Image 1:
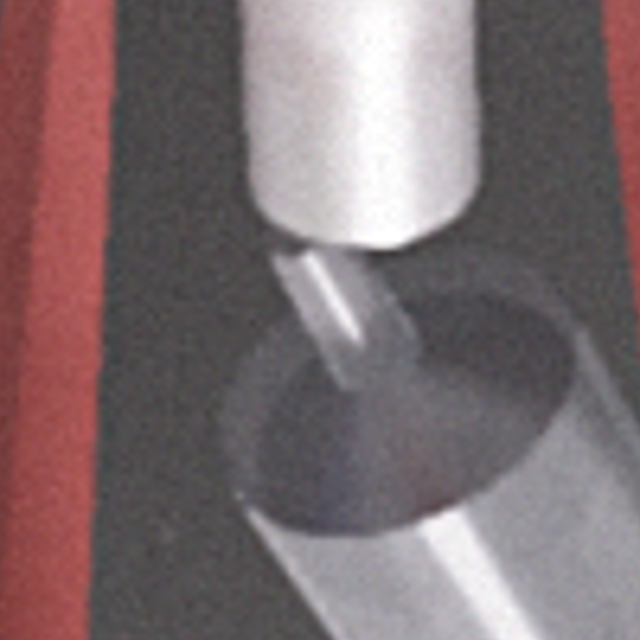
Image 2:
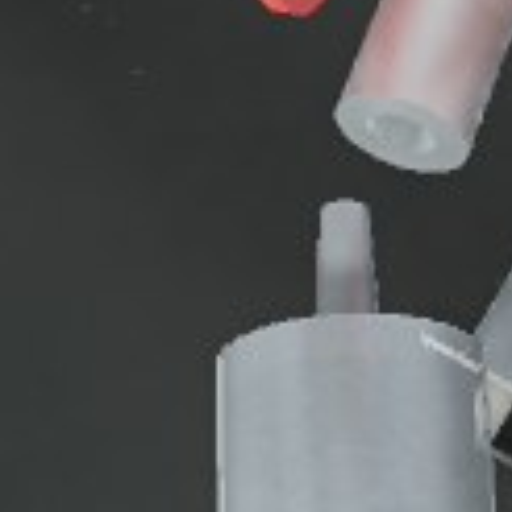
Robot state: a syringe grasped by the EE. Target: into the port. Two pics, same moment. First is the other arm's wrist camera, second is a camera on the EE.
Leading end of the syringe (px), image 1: (300, 230)
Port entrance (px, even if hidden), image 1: (363, 176)
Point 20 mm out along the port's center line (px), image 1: (373, 442)
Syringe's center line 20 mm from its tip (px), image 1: (429, 442)
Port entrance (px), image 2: (401, 133)
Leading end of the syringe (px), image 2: (344, 211)
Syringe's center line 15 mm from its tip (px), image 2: (350, 368)
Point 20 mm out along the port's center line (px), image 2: (325, 329)
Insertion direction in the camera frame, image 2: [0.33, -0.87, 0.37]
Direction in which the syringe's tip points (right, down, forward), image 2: [-0.04, -0.93, 0.37]
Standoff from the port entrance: 6.7 mm
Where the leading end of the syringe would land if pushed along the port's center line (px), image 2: (369, 148)
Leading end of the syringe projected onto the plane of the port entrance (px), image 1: (296, 137)
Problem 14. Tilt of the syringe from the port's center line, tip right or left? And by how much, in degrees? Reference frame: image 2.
Left, 21°
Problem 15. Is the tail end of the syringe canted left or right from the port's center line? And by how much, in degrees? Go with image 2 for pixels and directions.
Right, 21°
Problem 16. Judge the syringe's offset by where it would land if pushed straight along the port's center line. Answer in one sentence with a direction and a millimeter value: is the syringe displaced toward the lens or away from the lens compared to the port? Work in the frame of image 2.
It is displaced 5.0 mm away from the lens.
